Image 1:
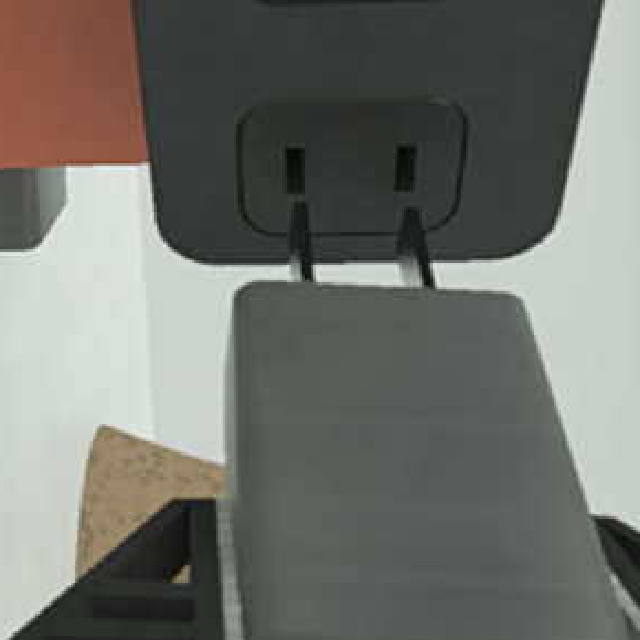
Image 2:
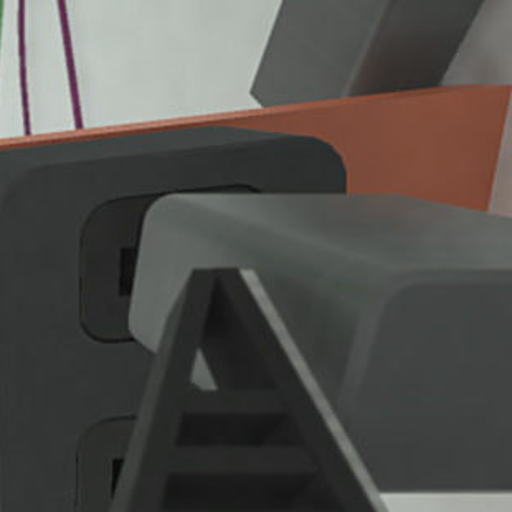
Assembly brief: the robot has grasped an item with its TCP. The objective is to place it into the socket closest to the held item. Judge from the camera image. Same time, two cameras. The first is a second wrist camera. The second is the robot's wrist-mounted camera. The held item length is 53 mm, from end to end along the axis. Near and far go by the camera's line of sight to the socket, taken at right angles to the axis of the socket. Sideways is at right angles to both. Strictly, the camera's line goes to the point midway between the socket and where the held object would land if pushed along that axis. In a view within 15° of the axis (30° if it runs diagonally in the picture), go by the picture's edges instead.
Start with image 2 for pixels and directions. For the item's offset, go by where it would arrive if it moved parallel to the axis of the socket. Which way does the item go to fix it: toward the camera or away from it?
Away from the camera, 2.3 mm.

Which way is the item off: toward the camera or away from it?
Toward the camera, 2.3 mm.

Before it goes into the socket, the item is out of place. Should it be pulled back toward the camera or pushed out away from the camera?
Pushed out

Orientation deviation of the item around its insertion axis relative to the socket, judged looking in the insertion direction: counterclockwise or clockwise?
clockwise

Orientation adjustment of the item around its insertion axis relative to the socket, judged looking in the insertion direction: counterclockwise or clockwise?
counterclockwise

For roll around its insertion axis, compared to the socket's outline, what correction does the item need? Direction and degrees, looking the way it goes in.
Counterclockwise 6°

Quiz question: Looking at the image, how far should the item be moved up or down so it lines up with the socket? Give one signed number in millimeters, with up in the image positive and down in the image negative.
-4.1 mm

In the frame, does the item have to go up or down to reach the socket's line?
It has to go down in the frame.
